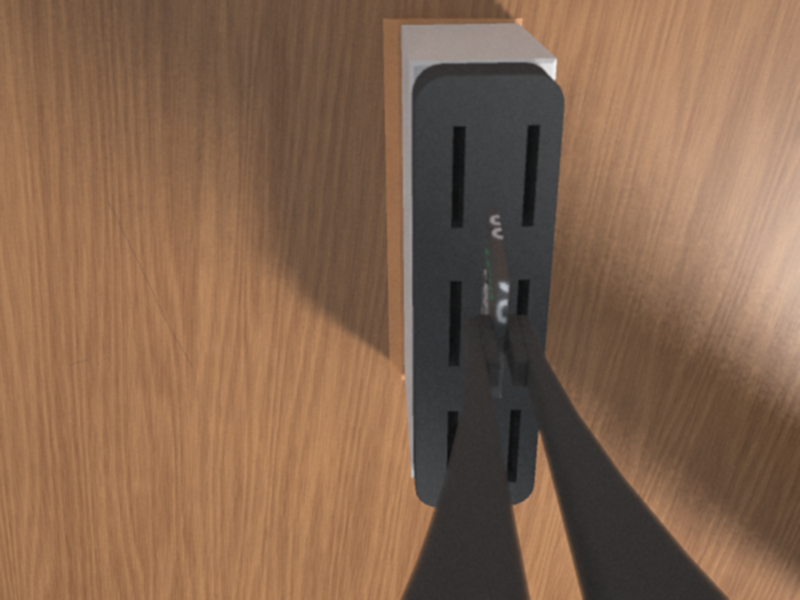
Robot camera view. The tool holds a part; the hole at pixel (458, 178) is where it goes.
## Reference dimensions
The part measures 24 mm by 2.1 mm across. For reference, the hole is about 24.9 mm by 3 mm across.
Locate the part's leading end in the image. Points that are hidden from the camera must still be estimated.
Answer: (489, 260)
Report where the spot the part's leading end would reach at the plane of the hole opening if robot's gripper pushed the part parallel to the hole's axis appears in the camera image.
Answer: (474, 213)
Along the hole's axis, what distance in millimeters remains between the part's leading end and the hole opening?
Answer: 27.8 mm
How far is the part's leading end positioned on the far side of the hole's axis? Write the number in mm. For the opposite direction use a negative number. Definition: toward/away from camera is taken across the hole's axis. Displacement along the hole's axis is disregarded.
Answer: 9.6
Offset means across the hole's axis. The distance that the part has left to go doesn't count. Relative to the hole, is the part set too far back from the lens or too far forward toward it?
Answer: Too far back from the lens, 9.6 mm.
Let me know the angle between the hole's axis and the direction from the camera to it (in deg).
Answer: 19
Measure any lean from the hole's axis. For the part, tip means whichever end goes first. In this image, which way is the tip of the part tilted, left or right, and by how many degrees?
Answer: Right, 5 degrees
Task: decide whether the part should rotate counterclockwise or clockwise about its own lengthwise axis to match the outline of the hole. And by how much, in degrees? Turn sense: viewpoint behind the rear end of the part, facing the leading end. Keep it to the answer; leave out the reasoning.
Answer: 1° counterclockwise
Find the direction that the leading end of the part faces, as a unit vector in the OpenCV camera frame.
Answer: [0.04, -0.49, 0.87]
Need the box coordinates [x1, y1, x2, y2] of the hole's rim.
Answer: [451, 125, 466, 228]
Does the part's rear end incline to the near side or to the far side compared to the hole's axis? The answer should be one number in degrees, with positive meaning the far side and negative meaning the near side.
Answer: 1
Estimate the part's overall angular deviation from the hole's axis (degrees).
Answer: 5
